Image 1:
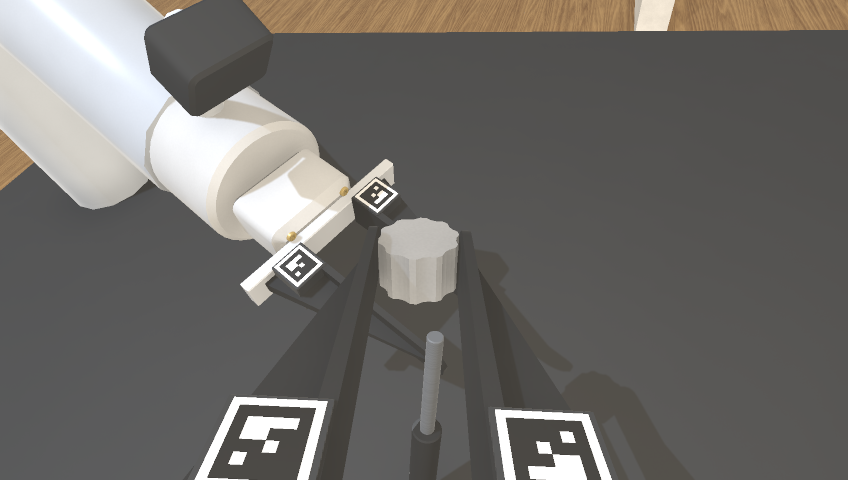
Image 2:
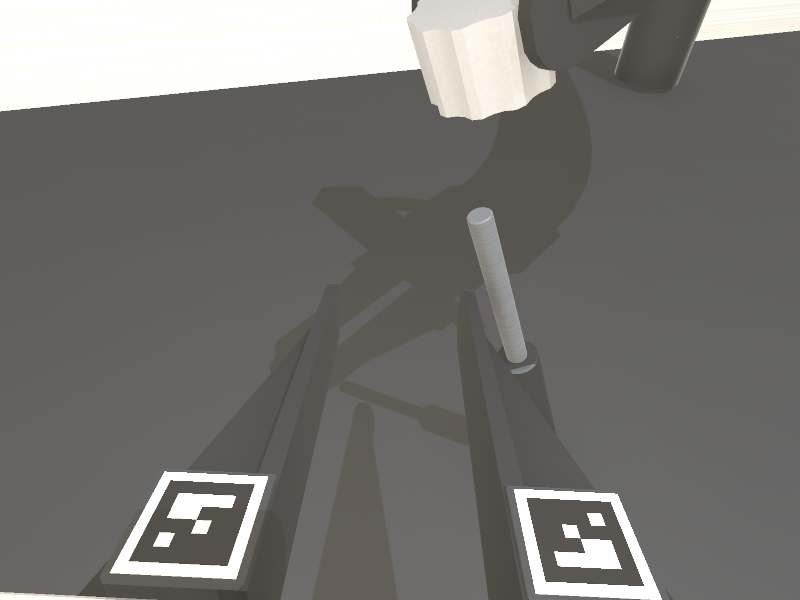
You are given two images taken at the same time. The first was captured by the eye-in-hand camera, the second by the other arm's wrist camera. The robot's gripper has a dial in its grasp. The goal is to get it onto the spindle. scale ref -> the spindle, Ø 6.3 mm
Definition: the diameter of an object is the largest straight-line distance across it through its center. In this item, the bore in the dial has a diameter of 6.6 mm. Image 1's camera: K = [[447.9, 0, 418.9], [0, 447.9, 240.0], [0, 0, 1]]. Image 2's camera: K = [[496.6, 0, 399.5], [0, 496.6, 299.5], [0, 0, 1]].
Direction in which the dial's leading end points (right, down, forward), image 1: [0.00, 0.86, 0.51]
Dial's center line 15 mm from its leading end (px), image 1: (418, 238)
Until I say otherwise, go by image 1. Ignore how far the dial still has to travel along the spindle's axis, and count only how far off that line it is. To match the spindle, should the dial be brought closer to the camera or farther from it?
Farther
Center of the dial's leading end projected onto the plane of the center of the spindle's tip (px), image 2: (518, 209)
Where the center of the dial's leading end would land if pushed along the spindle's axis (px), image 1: (414, 347)
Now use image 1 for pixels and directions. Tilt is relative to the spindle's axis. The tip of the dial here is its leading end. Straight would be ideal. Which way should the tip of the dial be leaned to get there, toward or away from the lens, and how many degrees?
Away from the lens, 2°
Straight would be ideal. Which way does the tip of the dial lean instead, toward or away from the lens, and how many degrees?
Toward the lens, 2°
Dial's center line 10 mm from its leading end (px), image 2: (482, 28)
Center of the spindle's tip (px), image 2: (479, 214)
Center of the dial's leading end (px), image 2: (493, 82)
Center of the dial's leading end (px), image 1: (418, 279)
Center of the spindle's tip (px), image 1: (435, 336)
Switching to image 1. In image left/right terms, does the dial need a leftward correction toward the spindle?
No
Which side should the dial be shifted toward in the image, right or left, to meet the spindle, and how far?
Right, 7.0 mm
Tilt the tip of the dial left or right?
Left
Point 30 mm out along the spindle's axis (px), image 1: (441, 269)
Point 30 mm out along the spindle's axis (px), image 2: (446, 92)
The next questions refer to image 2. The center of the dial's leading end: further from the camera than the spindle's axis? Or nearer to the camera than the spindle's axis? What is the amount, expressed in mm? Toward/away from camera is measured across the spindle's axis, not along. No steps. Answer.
Nearer, 2.1 mm
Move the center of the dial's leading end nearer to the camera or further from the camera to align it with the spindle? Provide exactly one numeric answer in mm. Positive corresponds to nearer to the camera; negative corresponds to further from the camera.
-2.1
